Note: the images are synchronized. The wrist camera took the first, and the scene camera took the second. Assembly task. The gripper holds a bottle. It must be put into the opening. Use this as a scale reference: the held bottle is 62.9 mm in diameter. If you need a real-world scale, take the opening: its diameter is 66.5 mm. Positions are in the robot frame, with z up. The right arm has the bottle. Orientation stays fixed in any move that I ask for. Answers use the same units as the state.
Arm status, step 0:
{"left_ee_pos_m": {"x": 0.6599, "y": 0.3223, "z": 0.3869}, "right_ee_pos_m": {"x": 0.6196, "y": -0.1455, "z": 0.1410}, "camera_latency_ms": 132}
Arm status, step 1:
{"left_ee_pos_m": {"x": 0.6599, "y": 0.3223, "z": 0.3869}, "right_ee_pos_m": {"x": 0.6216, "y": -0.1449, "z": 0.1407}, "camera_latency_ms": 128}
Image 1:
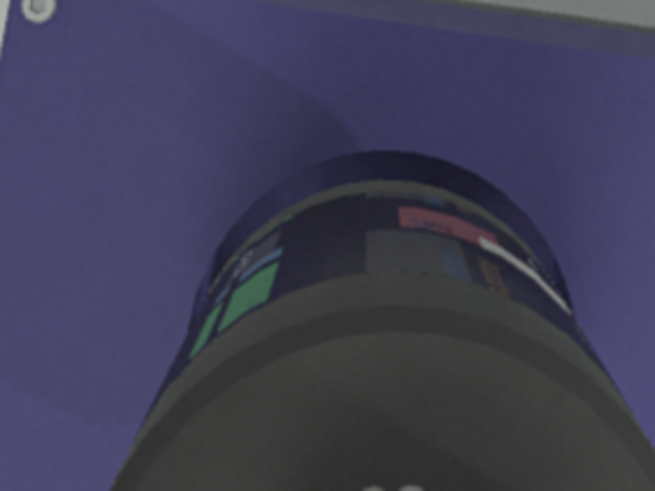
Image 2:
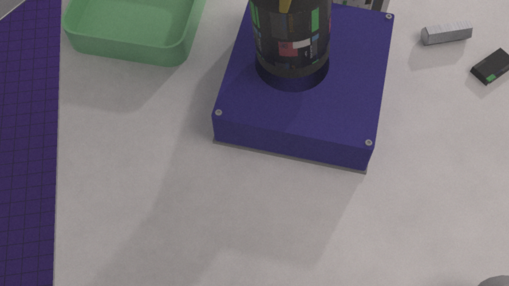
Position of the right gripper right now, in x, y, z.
{"x": 0.6216, "y": -0.1449, "z": 0.1407}

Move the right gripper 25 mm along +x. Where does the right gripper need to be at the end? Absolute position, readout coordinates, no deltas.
{"x": 0.6466, "y": -0.1449, "z": 0.1407}

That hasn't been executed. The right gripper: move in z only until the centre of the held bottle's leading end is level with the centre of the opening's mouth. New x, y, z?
{"x": 0.6216, "y": -0.1449, "z": 0.1257}

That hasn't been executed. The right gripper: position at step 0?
{"x": 0.6196, "y": -0.1455, "z": 0.1410}
